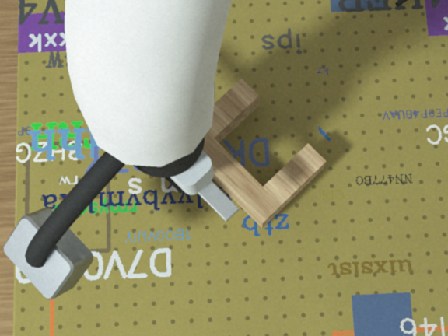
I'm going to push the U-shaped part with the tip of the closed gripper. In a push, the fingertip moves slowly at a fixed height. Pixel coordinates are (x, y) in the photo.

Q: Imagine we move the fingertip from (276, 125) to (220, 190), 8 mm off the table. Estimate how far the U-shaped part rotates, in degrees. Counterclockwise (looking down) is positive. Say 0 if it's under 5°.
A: 0
